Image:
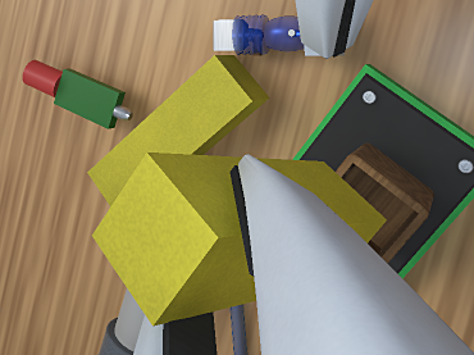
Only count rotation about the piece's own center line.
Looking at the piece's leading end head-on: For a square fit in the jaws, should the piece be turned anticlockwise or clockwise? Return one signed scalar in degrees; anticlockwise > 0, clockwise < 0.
-0.7
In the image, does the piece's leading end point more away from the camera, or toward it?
away
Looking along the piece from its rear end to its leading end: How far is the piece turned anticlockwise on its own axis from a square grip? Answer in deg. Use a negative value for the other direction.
-0.7
